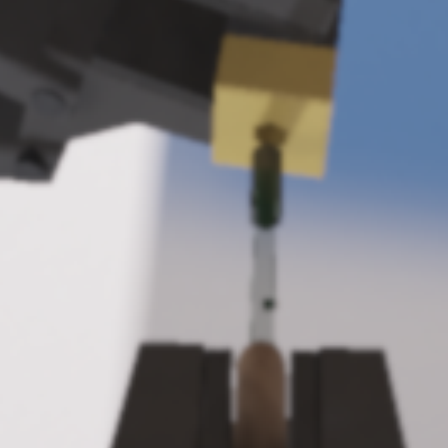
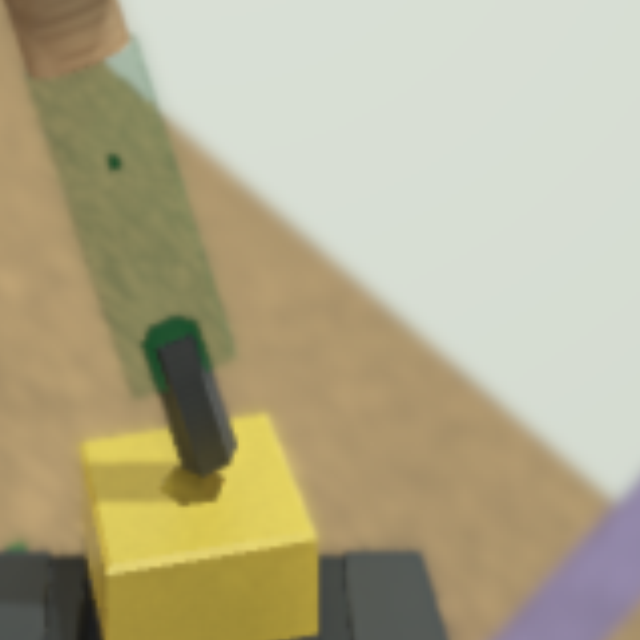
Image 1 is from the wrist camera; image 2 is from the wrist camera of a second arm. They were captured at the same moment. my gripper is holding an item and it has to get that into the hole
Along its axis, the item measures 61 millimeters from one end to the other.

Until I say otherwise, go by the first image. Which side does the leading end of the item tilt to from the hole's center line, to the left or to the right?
left
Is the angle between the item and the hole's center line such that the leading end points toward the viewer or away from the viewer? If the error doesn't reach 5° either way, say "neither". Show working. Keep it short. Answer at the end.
If it were straight, the item would be seen about 54° from end-on
It's seen about 39° from end-on
Its tail end leans 54 - 39 = 15° toward the viewer, so its leading end points away from the viewer
So: away
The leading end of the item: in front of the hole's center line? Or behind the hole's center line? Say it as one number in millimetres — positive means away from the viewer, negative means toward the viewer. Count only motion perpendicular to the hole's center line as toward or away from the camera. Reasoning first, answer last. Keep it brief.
The first image: leading end at [267, 155], hole at [270, 135]
The second image: leading end at [210, 457], hole at [192, 483]
Let g be the gap along the axis, d the offset away from the first image's camera, and s the offset to the right in the first image
s ≈ 0.0 mm
In the first image it looks 2.2 mm out along the axis: 0.8 g + 0.61 d = 2.2
In the second image it looks 1.2 mm across the axis (right is positive): 0.99 d - 0.14 s = 1.2
Solving: g = 1.8 mm, d = 1.2 mm
So: 1.2
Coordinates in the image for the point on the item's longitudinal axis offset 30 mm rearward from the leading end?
[260, 376]
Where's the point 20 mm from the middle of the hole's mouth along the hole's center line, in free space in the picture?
[245, 300]
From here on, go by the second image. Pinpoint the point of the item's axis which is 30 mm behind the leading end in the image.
[75, 43]
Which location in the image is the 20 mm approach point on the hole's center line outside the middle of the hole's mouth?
[184, 209]
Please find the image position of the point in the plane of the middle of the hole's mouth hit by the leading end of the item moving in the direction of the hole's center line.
[211, 481]
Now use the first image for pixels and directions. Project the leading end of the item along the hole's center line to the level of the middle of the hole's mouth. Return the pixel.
[269, 142]
